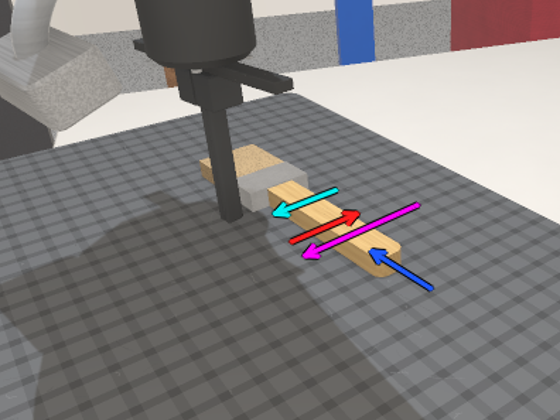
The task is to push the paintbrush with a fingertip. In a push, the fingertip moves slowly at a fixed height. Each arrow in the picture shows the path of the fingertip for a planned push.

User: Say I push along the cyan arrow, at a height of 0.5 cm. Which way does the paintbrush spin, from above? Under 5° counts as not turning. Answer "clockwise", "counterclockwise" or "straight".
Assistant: clockwise
